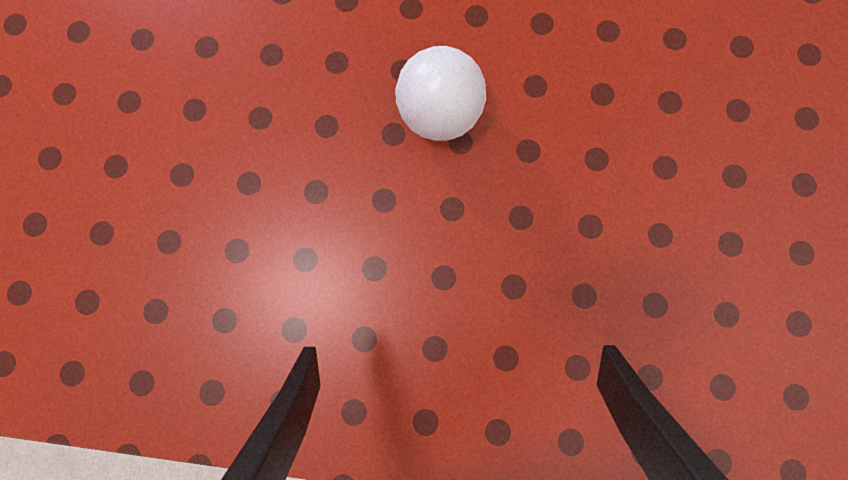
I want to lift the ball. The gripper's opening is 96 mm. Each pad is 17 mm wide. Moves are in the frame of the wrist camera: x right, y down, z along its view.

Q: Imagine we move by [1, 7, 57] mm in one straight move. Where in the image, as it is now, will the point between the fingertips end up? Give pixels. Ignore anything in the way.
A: [450, 347]

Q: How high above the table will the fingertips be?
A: -3 mm

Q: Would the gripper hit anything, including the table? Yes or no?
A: Yes
